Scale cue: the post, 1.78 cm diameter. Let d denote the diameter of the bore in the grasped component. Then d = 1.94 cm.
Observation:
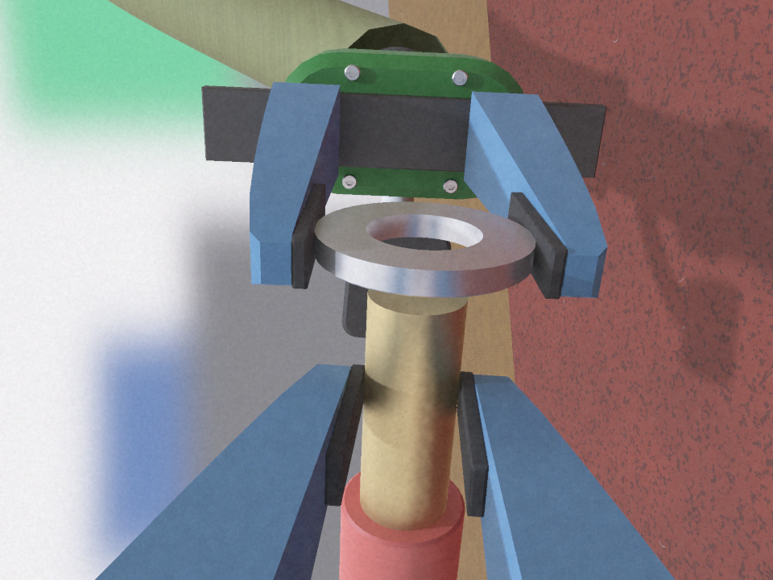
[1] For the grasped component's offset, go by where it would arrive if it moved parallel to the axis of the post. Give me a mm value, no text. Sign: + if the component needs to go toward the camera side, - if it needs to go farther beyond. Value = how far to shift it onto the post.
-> -3.0
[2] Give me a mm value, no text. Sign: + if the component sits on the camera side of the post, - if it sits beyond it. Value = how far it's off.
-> 3.0
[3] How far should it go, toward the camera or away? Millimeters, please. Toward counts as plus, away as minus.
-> -3.0 mm
